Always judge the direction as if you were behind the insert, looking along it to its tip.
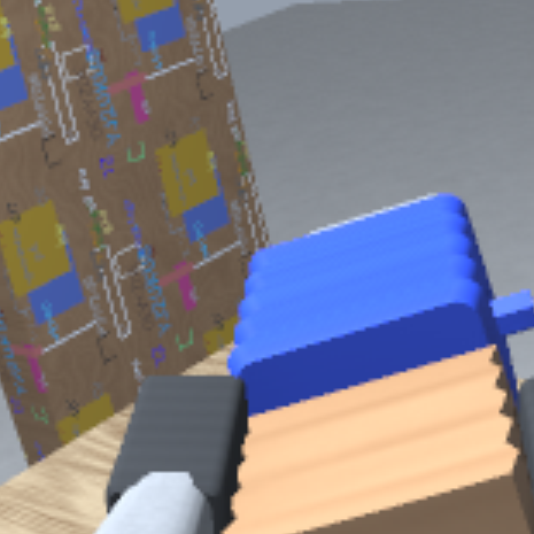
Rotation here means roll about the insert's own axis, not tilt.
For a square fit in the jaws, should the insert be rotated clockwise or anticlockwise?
Clockwise

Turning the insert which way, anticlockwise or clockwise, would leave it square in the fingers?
Clockwise
